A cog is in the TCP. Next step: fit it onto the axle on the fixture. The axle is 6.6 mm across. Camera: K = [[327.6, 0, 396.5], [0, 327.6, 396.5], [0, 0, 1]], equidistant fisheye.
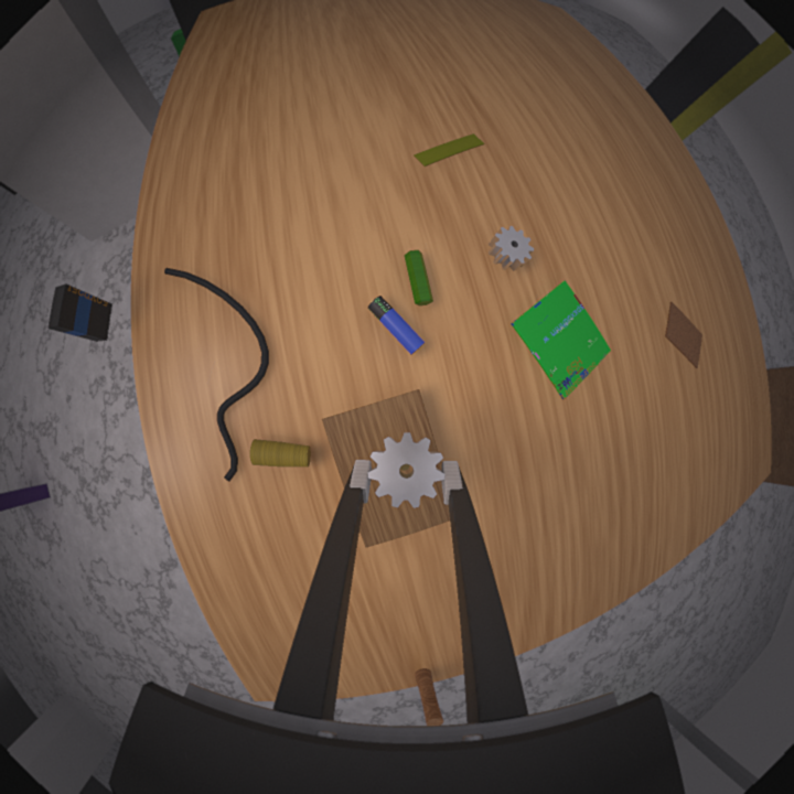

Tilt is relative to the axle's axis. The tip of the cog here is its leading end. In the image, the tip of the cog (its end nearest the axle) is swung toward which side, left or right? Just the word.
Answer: right
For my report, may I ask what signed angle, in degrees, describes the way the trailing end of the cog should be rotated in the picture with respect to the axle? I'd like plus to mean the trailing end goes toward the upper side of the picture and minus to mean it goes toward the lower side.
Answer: -5°
